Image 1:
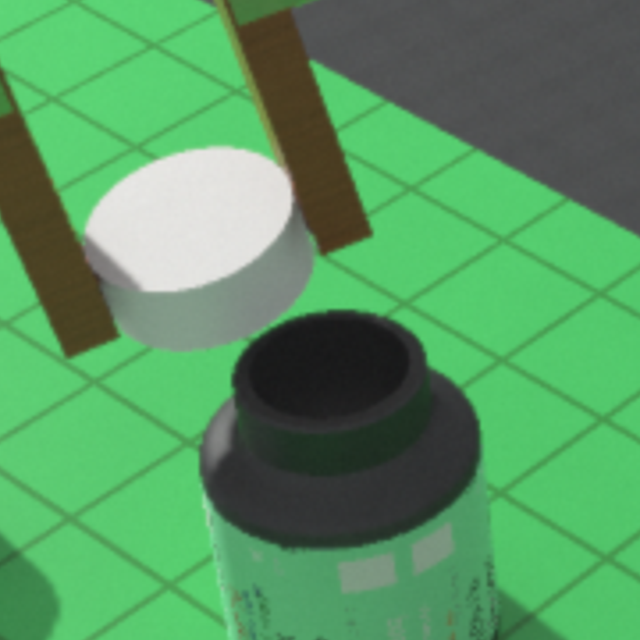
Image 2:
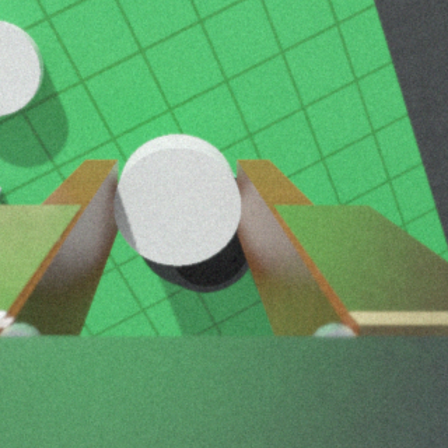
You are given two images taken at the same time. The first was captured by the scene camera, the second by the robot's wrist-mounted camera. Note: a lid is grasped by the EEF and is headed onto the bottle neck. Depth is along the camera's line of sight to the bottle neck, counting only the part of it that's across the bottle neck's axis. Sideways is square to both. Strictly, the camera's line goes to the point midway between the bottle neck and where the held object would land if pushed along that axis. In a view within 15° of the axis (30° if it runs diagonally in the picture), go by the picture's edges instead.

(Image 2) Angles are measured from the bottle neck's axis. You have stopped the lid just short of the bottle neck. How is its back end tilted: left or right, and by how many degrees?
Left, 10°

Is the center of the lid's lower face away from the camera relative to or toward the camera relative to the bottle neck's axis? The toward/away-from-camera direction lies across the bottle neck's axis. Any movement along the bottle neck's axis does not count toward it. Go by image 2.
toward

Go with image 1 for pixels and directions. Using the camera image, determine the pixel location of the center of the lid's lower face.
(213, 278)

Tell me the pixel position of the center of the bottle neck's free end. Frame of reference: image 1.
(329, 367)

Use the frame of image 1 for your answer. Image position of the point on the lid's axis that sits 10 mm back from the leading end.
(197, 241)

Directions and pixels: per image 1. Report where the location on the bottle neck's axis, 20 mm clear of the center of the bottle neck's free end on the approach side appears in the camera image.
(318, 284)

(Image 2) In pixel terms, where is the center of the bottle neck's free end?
(211, 251)

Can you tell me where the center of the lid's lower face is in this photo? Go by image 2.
(177, 190)

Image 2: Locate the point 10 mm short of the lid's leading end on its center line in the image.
(177, 201)

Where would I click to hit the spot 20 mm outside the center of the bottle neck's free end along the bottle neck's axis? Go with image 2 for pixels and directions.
(225, 278)

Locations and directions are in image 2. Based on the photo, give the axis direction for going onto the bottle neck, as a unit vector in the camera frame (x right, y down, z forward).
[-0.17, -0.27, 0.95]

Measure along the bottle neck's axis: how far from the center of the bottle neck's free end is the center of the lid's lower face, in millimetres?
6.0 mm

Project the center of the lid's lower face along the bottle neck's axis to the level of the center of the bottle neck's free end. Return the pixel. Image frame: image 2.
(174, 184)

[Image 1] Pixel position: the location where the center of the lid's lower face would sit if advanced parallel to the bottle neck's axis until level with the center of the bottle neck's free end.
(217, 302)

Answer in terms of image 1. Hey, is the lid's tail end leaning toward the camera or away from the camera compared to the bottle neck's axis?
toward
